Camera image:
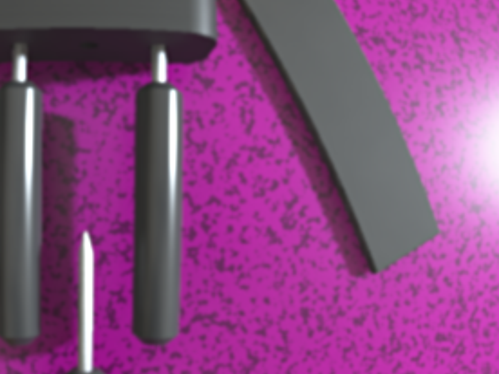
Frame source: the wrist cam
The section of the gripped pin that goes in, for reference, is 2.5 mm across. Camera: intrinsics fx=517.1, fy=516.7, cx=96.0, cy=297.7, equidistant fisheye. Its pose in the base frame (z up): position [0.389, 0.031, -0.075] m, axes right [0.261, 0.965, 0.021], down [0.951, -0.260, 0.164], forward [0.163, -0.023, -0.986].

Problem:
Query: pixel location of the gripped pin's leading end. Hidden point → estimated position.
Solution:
(85, 232)
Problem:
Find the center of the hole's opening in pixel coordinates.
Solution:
(89, 45)
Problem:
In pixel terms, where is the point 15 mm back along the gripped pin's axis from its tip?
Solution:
(85, 314)
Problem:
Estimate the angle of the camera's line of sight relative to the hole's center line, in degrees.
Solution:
71
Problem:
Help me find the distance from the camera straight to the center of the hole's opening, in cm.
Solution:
10.4 cm
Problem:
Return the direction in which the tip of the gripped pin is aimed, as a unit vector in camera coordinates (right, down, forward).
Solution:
[0.01, -0.99, -0.16]
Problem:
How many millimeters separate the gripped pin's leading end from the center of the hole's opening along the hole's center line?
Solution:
36.6 mm
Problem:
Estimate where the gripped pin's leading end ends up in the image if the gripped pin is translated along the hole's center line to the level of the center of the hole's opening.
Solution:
(87, 37)
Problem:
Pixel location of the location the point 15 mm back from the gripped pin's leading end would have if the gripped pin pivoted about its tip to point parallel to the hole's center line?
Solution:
(85, 314)
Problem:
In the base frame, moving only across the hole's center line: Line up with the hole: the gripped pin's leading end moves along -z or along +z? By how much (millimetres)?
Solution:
5.0 mm -z
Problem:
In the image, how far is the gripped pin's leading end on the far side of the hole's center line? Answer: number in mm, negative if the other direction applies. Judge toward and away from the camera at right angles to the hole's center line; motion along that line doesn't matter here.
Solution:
-5.0
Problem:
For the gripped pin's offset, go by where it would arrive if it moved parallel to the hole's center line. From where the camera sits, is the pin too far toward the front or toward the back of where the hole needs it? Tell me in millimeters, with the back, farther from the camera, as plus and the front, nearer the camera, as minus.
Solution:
-5.0 mm
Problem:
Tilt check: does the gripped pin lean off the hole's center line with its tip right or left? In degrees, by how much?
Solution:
0 degrees
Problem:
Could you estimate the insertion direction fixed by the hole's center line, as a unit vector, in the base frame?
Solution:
[-0.96, 0.27, 0.00]
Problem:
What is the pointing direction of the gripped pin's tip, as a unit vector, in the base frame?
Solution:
[-0.96, 0.27, 0.00]
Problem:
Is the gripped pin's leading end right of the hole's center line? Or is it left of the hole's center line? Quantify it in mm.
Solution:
0.3 mm left
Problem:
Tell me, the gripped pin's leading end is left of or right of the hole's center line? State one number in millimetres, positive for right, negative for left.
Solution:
-0.3
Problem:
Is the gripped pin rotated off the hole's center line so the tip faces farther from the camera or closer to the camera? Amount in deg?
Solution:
0 degrees
